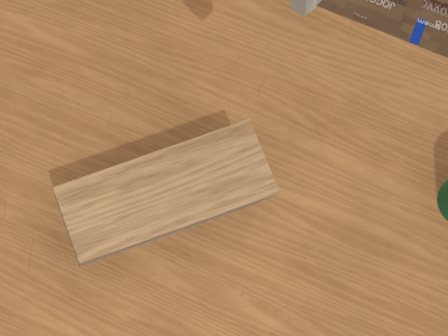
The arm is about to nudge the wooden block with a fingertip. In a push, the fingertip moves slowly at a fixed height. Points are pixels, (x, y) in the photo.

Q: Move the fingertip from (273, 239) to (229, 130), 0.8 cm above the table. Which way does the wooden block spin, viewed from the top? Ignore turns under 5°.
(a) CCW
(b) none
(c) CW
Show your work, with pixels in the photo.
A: In the photo, it goes mostly up.
The center of mass is at (160, 196). Projected to the push's height, it's at (157, 199).
The push's line passes right of the center of mass.
Pushing up, right of the center of mass, turns it counterclockwise.
Answer: a
